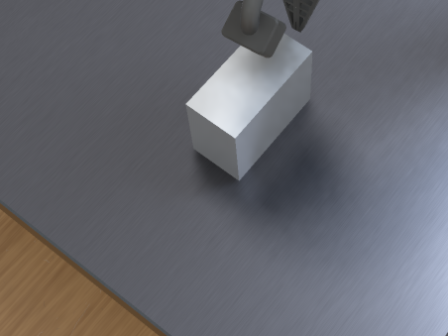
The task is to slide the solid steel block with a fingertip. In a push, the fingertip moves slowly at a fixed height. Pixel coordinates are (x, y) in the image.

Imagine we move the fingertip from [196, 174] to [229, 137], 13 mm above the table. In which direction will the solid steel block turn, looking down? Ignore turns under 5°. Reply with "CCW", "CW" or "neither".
neither
